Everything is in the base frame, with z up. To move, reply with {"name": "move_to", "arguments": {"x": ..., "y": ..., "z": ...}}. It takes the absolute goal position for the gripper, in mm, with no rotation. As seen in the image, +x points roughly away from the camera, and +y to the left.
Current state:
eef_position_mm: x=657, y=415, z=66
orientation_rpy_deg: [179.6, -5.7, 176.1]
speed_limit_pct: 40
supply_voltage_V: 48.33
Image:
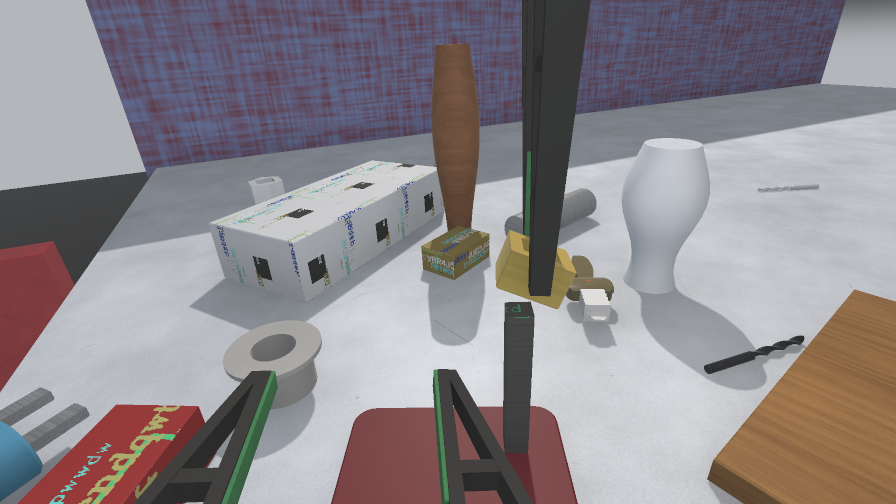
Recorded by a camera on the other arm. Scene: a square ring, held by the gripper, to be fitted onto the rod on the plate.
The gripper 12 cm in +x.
{"name": "move_to", "arguments": {"x": 777, "y": 415, "z": 66}}
